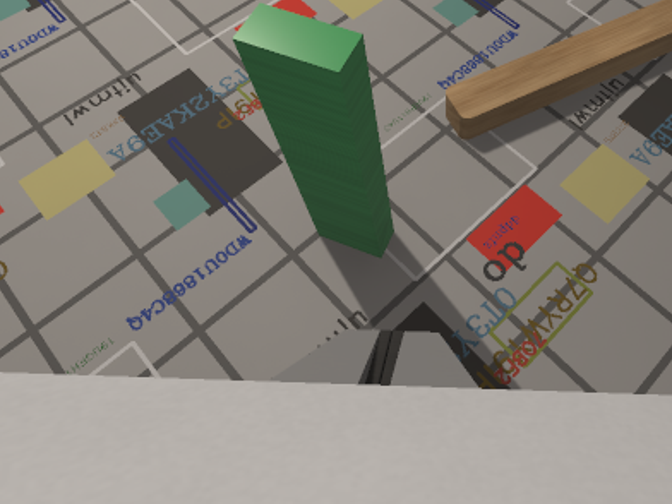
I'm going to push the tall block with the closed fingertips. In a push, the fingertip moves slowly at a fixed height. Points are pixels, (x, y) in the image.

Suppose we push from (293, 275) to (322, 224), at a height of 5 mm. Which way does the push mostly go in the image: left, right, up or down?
up

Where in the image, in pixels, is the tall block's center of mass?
(335, 161)

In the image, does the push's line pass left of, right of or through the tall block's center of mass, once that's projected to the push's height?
Left of it

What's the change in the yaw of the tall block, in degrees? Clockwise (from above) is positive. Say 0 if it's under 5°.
26
